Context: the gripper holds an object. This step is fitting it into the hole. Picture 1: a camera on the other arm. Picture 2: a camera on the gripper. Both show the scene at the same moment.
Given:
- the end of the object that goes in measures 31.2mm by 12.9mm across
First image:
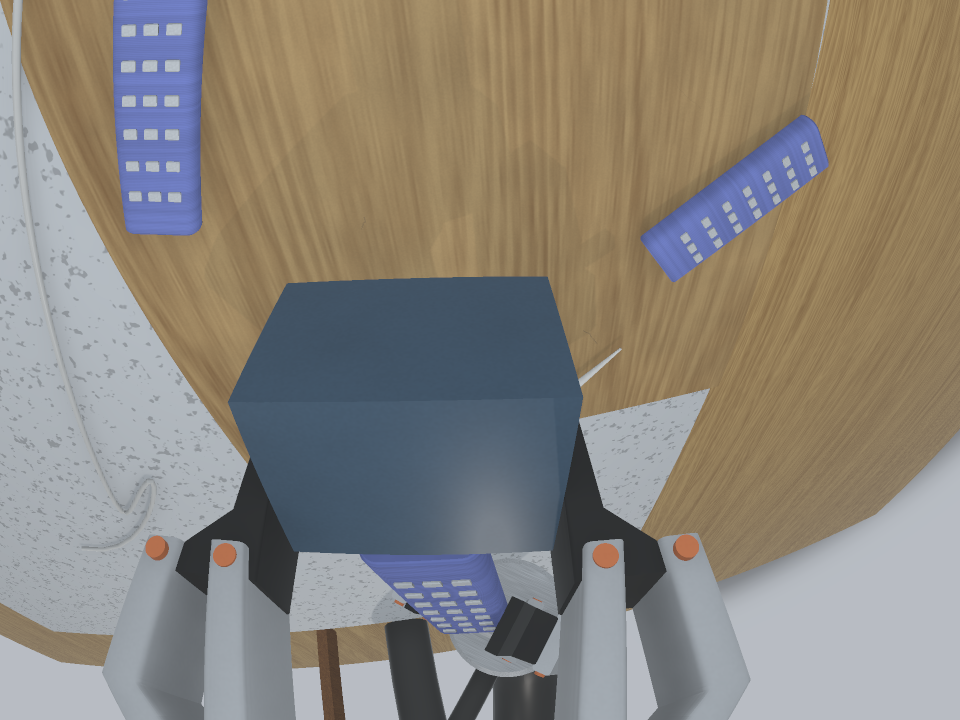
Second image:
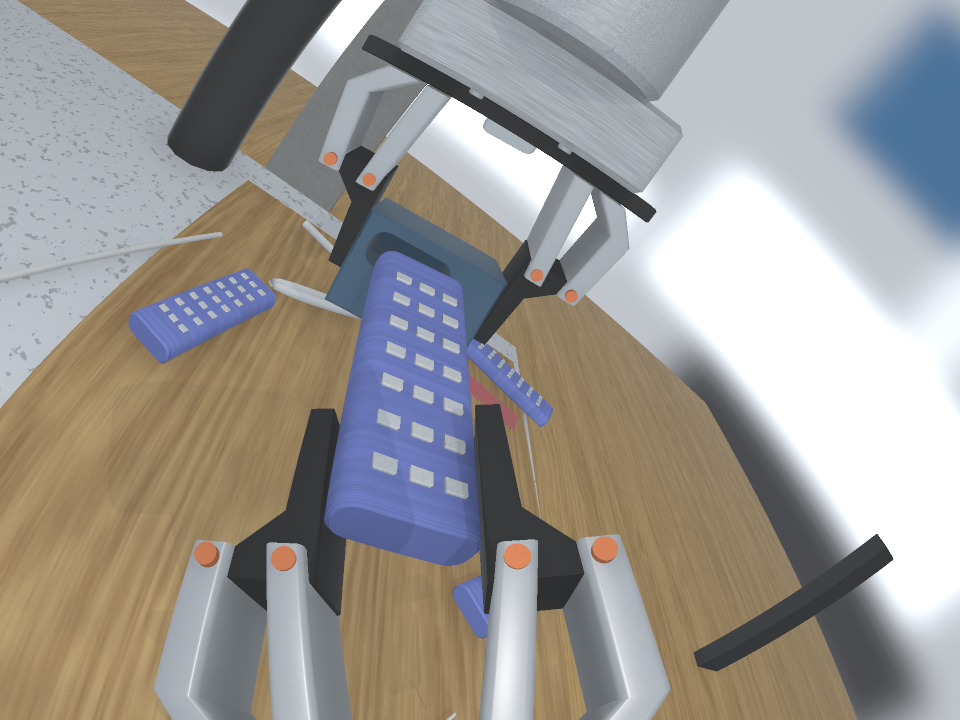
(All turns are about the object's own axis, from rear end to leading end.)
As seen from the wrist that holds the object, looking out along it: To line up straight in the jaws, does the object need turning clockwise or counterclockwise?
counterclockwise
